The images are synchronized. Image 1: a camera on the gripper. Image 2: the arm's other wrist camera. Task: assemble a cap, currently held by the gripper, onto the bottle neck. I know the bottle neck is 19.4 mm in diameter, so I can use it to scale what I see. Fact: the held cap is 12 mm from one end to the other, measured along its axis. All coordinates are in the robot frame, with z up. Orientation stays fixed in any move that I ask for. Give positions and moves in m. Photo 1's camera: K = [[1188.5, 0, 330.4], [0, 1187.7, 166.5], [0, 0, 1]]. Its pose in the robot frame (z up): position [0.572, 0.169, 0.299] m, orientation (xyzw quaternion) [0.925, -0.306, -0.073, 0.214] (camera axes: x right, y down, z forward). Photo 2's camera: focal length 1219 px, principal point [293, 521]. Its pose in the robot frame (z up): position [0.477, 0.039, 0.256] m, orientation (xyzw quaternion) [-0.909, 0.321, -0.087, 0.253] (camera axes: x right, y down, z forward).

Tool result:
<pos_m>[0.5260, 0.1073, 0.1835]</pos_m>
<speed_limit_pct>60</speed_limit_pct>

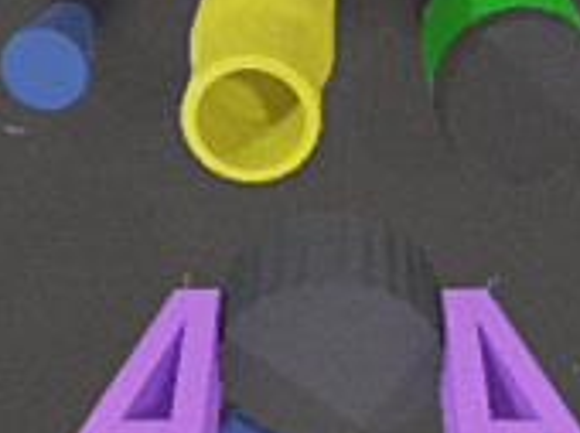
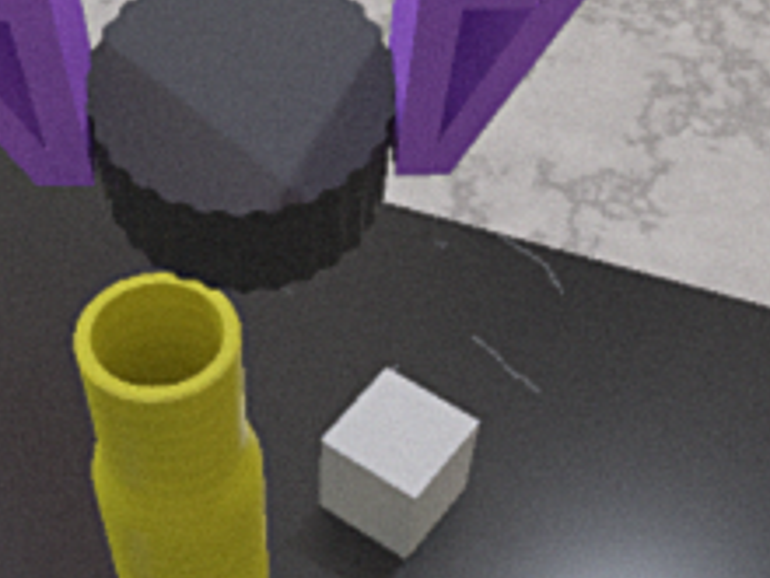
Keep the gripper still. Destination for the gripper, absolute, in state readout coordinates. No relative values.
[0.5260, 0.1073, 0.1835]
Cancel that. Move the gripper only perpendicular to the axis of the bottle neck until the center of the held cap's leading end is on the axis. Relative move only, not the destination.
[-0.0041, 0.0136, 0.0000]
